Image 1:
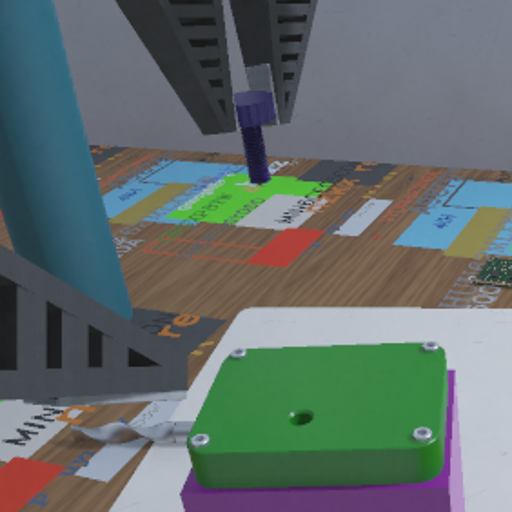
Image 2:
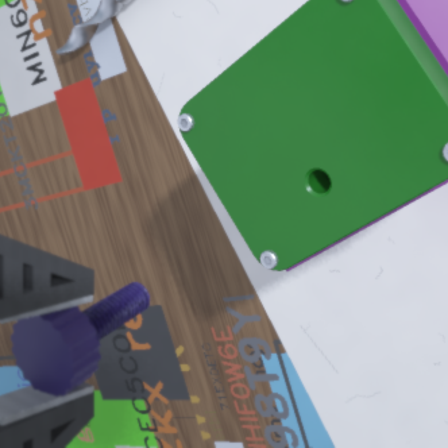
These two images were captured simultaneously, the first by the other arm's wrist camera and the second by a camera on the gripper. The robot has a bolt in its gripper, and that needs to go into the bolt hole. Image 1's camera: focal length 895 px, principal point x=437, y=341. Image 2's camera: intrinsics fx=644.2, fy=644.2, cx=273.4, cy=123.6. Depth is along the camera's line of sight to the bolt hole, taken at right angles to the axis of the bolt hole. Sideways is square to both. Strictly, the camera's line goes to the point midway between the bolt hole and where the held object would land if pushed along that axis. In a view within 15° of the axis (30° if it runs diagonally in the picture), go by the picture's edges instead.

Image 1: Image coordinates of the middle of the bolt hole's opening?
x=300, y=417
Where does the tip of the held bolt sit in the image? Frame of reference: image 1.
x=260, y=181
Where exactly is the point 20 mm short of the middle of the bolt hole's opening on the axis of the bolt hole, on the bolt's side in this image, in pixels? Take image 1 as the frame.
x=291, y=365
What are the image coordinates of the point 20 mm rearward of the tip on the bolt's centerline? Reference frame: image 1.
x=247, y=110
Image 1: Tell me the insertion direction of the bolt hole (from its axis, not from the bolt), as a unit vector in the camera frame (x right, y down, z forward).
[0.07, 0.85, 0.51]
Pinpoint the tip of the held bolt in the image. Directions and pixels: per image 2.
x=138, y=295
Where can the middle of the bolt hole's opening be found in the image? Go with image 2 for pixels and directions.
x=317, y=182
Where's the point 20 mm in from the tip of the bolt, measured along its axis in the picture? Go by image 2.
x=57, y=346
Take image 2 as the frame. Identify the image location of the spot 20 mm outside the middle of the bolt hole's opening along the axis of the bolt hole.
x=286, y=201
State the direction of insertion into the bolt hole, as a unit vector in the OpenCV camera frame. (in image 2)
[0.49, -0.18, 0.85]
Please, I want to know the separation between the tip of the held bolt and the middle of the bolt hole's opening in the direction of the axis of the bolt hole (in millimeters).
81.9 mm
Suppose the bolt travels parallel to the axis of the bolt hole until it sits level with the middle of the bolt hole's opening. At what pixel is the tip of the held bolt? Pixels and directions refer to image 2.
x=321, y=183
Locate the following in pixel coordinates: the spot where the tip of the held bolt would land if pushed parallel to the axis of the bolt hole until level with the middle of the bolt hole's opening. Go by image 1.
x=303, y=418
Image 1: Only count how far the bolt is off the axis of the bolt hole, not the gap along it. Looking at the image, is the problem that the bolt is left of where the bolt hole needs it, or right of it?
It's right of it.
